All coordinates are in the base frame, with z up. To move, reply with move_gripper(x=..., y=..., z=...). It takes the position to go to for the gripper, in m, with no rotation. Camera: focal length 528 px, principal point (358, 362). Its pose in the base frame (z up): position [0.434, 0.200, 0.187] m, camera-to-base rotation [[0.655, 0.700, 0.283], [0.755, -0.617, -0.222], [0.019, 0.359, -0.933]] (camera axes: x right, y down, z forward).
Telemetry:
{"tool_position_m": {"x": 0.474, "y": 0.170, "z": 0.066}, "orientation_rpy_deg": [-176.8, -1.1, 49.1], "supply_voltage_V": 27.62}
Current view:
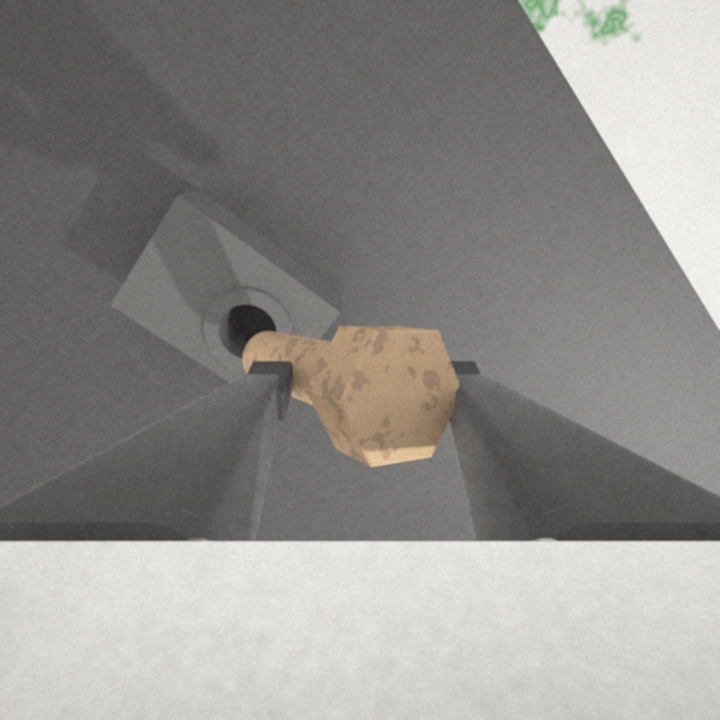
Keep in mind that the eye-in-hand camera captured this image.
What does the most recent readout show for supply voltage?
27.62 V
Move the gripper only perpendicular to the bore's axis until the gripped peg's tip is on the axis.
move_gripper(x=0.466, y=0.165, z=0.066)
